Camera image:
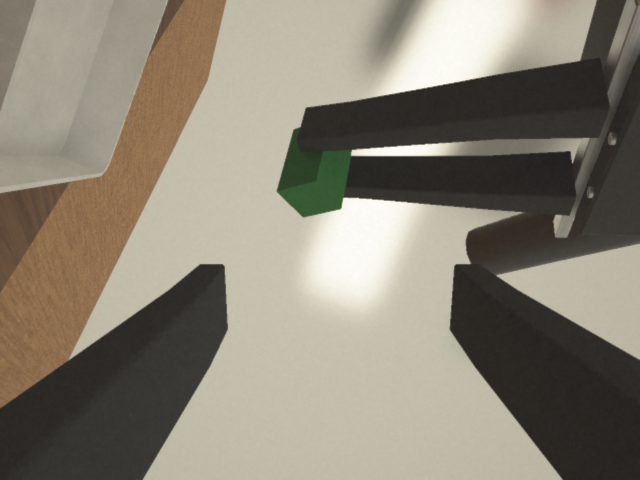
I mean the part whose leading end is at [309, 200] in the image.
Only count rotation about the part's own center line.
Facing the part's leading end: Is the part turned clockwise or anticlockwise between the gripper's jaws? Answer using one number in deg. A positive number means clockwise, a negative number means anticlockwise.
-18
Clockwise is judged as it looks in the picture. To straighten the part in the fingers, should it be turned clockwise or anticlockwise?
Clockwise
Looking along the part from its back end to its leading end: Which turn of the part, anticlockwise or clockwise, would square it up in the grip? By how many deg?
Anticlockwise, 18°
